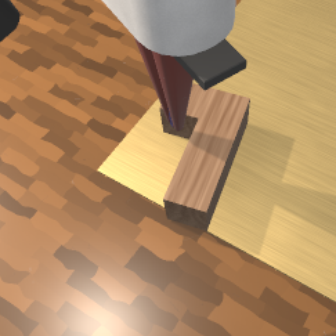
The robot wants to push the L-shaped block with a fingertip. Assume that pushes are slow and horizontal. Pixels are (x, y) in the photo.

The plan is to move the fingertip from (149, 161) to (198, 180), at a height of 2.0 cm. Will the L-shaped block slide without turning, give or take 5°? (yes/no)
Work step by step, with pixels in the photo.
In the photo, it goes mostly right.
The center of mass is at (204, 145).
The push's line passes below the center of mass.
Pushing right, below the center of mass, turns it counterclockwise.
Answer: no
